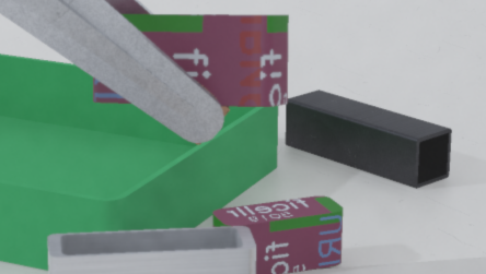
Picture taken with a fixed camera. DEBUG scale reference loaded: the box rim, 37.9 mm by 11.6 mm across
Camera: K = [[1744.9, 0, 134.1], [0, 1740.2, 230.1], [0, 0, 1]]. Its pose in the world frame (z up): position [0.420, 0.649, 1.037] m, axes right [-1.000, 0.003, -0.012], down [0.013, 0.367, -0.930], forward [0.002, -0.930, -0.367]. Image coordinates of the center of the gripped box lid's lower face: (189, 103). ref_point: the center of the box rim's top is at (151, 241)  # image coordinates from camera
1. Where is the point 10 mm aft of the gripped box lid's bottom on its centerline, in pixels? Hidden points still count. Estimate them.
(189, 58)
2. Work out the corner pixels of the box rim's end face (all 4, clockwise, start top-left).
(47, 234), (248, 225), (257, 248), (49, 257)
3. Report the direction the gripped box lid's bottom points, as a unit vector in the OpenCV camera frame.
[0.00, 0.99, 0.13]
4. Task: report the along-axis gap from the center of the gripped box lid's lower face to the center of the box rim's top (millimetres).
4
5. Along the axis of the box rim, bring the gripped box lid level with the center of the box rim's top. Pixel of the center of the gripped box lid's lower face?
(189, 120)
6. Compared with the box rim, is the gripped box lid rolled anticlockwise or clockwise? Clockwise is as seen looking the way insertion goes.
Clockwise
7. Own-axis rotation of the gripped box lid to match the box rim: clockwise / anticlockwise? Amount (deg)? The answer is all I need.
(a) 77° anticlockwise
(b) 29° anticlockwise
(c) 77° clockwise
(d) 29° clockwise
b
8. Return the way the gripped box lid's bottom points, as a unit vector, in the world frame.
[0.02, 0.25, -0.97]
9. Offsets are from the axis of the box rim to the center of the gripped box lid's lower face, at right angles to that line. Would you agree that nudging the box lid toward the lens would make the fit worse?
No
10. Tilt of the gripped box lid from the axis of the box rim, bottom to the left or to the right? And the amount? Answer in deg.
1° left
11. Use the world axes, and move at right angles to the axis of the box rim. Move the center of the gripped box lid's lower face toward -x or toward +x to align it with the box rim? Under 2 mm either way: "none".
+x
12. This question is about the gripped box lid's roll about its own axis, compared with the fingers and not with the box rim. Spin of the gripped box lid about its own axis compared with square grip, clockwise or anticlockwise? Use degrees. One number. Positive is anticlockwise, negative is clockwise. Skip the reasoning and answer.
-30
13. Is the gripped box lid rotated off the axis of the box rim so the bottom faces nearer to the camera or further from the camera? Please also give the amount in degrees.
14° nearer
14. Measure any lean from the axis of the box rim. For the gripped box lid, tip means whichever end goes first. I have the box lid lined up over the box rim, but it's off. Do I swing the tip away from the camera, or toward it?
Away from the camera.
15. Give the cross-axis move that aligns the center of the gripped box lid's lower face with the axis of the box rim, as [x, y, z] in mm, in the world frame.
[9.3, 72.5, 0.0]
